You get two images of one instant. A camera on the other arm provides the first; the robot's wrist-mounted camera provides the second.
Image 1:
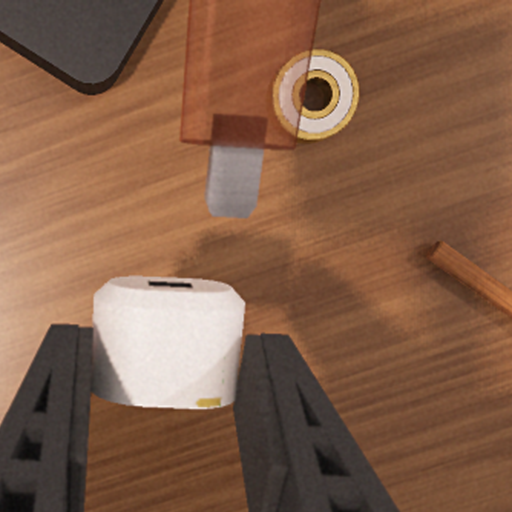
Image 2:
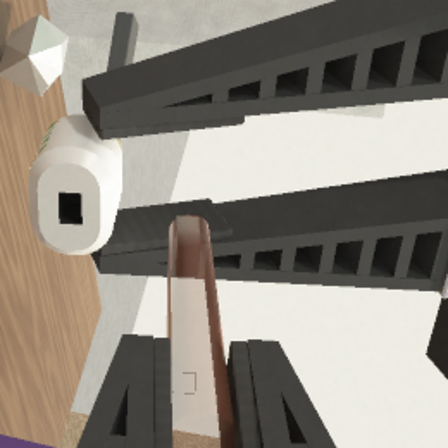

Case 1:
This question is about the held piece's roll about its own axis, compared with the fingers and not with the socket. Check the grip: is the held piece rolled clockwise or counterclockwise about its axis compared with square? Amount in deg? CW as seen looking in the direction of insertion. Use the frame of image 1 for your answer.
counterclockwise, 1°
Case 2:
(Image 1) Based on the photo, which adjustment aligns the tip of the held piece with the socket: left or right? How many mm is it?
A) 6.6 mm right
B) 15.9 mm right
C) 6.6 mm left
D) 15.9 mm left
C
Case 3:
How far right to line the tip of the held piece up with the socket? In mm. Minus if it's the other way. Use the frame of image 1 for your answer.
-6.6
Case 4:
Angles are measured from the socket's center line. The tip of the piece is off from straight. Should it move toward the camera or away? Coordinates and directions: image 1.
toward
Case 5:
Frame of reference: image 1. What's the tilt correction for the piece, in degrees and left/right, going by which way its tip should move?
2° right
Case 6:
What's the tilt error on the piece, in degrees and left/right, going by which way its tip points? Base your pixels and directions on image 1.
2° left
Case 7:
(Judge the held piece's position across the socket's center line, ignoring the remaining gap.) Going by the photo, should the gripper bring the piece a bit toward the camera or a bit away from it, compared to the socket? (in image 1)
A bit away from the camera, 20.6 mm.
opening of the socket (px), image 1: [170, 284]
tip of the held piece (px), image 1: [228, 215]
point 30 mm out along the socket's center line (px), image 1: [186, 60]
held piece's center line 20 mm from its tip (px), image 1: [251, 25]
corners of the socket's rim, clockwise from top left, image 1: [147, 280], [190, 282], [193, 288], [148, 286]
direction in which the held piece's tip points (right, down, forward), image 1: [-0.06, 0.93, 0.37]
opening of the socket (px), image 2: [70, 208]
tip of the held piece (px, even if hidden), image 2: [186, 227]
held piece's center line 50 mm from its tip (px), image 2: [197, 423]
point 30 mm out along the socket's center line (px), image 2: [40, 301]
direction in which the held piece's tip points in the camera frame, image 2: [0.06, -0.63, 0.77]
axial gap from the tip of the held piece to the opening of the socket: 12.0 mm
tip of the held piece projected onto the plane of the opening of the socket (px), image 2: [190, 193]
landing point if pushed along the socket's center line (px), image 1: [218, 318]
